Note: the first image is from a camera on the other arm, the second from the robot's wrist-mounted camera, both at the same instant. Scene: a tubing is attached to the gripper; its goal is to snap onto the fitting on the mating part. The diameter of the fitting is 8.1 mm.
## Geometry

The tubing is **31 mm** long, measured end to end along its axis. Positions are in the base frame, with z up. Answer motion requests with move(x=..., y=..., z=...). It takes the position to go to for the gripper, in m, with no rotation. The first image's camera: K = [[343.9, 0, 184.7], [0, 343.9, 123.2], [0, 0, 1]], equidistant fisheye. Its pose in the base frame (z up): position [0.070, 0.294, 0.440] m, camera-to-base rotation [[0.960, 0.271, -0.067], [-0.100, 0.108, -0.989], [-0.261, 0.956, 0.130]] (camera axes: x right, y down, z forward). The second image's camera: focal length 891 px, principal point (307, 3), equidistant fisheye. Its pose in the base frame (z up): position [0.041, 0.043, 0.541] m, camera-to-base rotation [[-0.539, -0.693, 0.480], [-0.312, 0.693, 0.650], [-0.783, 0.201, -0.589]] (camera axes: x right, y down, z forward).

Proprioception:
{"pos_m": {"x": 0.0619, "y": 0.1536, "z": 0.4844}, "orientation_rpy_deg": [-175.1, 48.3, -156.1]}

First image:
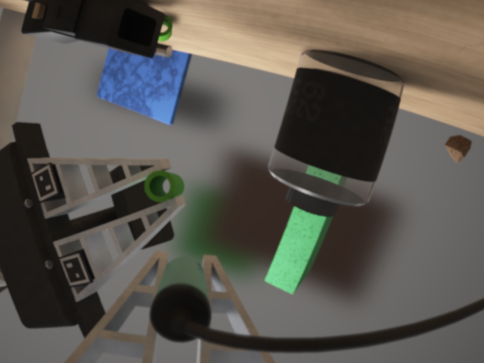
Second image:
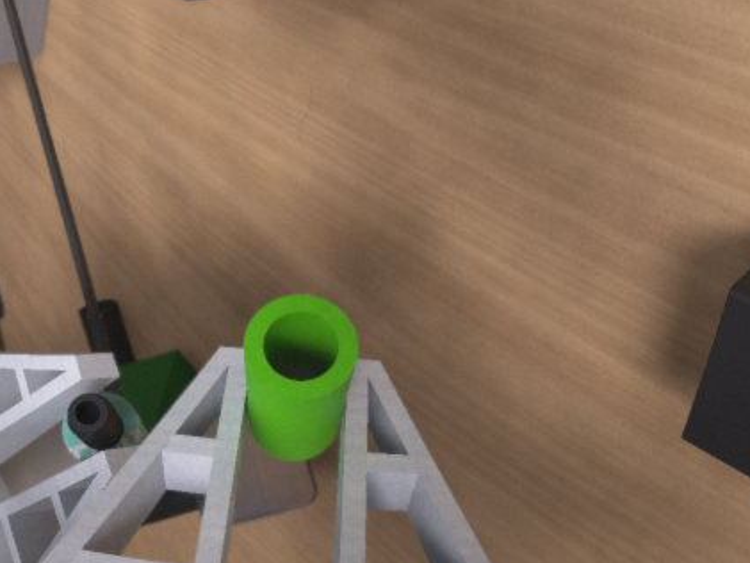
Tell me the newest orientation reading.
[-175.1, 48.3, -156.1]

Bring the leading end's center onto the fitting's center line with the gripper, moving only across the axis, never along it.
move(x=0.0804, y=0.1611, z=0.5092)
